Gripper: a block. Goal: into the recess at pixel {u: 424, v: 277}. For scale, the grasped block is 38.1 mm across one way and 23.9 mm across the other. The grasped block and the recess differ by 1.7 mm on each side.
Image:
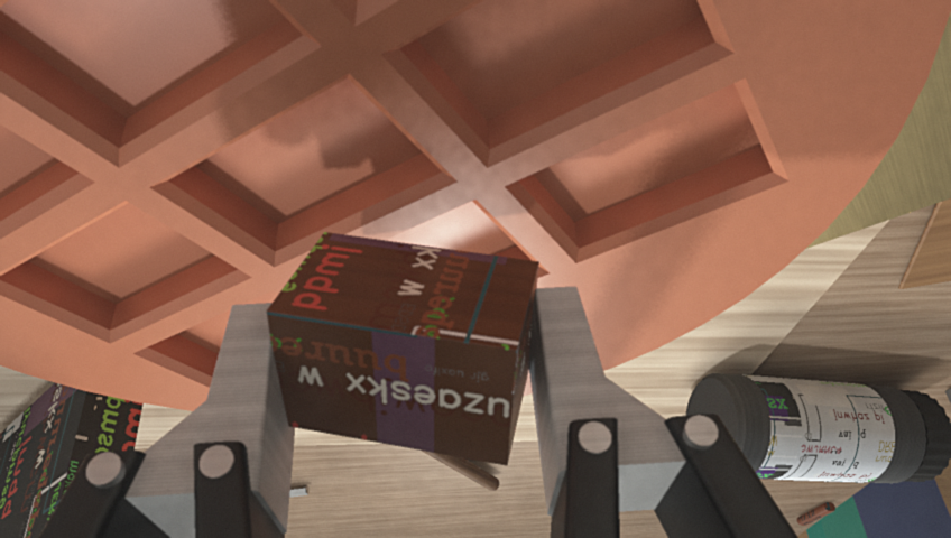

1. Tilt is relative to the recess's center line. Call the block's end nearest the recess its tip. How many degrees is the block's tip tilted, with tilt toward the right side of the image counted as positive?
16°
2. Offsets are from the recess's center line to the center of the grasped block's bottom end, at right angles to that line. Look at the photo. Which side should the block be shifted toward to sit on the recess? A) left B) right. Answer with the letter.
A
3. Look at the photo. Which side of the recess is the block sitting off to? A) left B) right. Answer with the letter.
B
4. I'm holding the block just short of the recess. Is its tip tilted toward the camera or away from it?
Away from the camera.
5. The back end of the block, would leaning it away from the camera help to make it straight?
Yes
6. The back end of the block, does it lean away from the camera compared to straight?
No
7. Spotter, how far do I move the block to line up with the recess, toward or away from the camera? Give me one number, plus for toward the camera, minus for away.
-20.4 mm
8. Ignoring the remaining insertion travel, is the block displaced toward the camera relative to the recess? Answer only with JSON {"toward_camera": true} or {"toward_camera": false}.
{"toward_camera": true}
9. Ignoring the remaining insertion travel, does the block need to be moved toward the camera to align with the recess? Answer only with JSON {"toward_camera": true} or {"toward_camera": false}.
{"toward_camera": false}
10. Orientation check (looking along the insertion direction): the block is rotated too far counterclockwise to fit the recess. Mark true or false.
False
